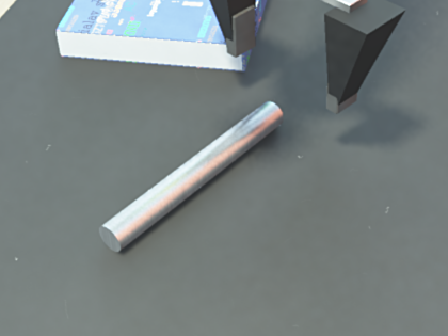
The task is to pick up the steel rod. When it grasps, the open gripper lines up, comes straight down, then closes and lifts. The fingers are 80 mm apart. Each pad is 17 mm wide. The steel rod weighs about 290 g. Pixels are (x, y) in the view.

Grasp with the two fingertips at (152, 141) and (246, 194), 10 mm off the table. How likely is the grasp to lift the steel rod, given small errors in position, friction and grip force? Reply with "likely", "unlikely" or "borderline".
borderline
